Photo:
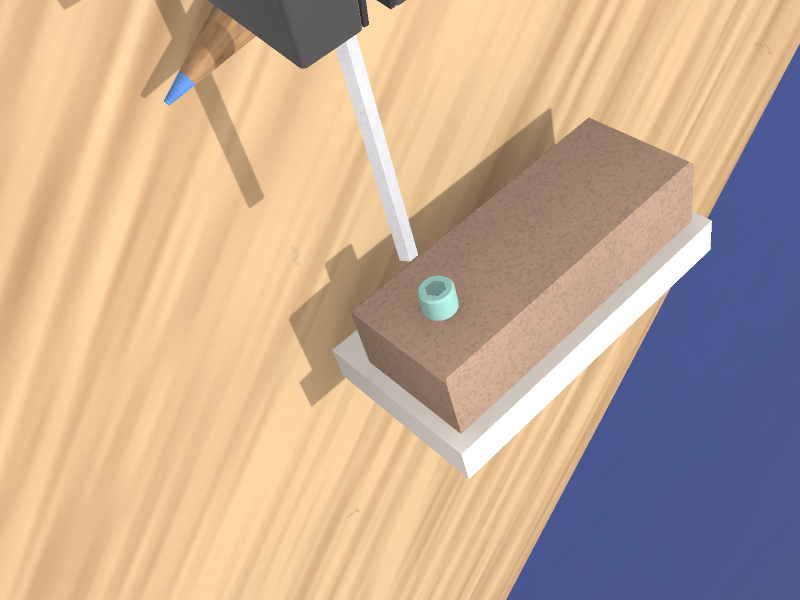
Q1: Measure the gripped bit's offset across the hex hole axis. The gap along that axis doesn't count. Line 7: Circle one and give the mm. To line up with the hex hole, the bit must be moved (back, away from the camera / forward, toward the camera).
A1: Back, away from the camera, 12 mm
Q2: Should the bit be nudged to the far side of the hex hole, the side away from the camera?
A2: Yes
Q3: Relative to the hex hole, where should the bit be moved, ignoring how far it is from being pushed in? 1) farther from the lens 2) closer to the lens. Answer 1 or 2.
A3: 1
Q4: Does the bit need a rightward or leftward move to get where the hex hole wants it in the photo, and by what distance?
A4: Rightward, 3 mm
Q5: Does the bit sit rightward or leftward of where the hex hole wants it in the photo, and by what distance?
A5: Leftward, 3 mm
